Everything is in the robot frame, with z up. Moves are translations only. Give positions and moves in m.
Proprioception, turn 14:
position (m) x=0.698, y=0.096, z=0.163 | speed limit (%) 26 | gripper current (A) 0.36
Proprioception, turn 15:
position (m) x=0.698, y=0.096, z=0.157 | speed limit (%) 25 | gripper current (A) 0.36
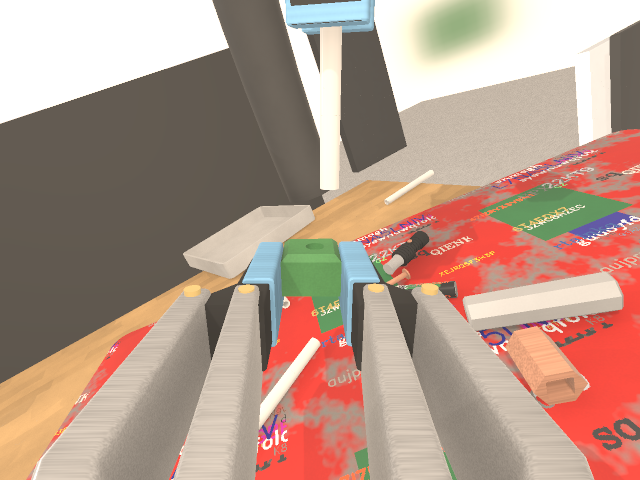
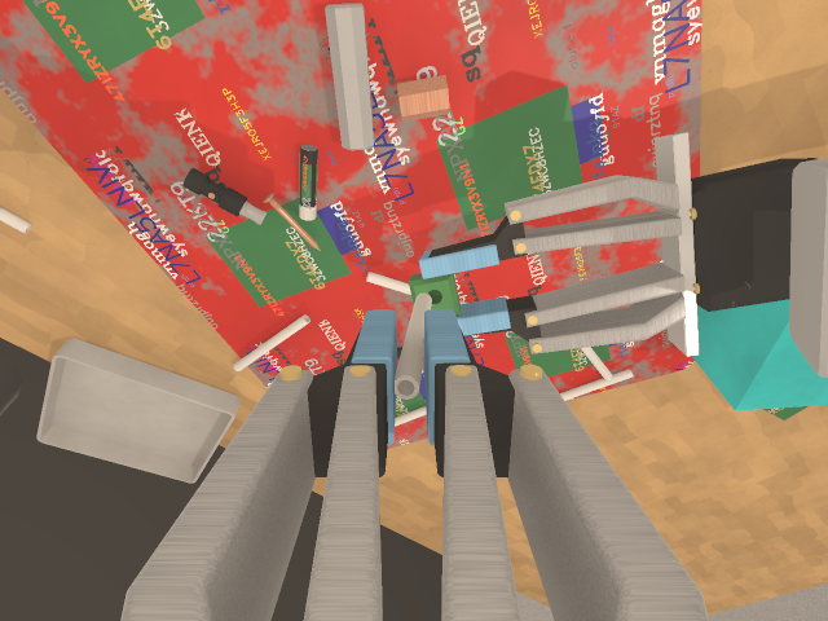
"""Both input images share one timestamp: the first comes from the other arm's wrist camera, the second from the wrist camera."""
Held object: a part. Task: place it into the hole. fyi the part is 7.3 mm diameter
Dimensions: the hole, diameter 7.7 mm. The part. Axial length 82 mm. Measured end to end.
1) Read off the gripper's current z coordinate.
0.157
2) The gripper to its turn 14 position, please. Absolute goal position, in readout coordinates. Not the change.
x=0.698, y=0.096, z=0.163
